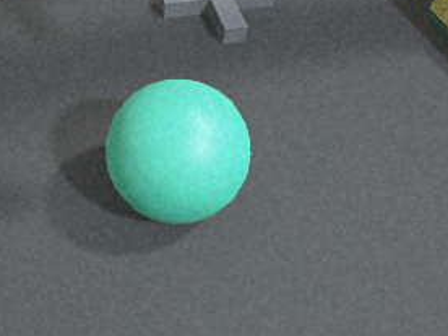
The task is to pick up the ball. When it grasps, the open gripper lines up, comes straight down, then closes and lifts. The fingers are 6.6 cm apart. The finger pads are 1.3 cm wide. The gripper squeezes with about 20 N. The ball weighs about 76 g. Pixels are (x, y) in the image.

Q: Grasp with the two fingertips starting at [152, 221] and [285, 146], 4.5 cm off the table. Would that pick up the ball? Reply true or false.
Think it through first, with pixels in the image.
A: Way in: clear.
The fingers overlap it by 0.7 cm from their tips.
They only catch its edge, so the first finger pushes it aside.
Answer: false
